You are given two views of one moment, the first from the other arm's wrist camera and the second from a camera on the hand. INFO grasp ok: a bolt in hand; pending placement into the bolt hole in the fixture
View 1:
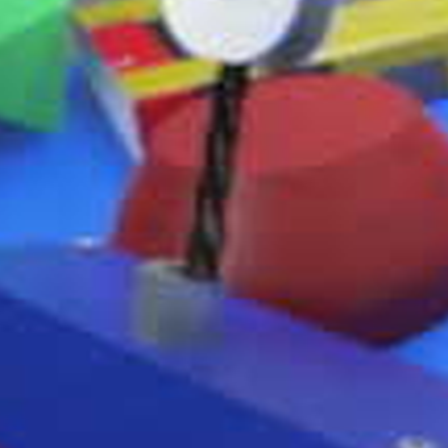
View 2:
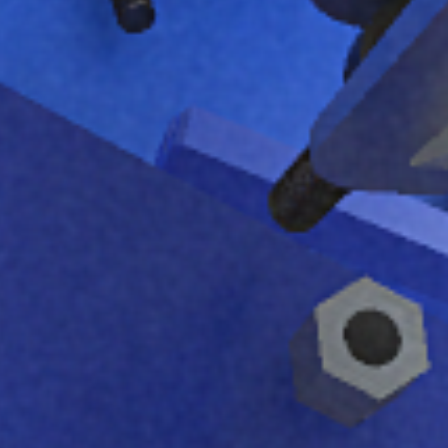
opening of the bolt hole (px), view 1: (182, 270)
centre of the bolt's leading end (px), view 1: (199, 280)
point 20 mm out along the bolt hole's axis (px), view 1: (197, 132)
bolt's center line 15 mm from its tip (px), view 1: (217, 169)
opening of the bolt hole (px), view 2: (372, 337)
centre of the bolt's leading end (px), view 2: (294, 205)
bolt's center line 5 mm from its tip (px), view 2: (309, 189)
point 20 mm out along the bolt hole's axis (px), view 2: (444, 259)
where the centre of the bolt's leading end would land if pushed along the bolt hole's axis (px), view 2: (288, 214)
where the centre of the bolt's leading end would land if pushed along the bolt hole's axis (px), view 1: (198, 297)
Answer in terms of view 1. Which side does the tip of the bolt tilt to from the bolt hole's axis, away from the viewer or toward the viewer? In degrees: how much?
8 deg toward
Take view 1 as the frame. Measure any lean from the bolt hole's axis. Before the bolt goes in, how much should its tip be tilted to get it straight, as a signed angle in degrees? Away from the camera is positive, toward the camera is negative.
+8°
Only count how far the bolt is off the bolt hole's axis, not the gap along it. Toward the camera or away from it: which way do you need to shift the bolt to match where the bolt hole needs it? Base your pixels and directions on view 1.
Away
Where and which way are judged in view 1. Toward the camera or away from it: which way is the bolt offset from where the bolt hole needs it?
Toward
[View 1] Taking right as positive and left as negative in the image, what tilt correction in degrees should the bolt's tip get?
3°
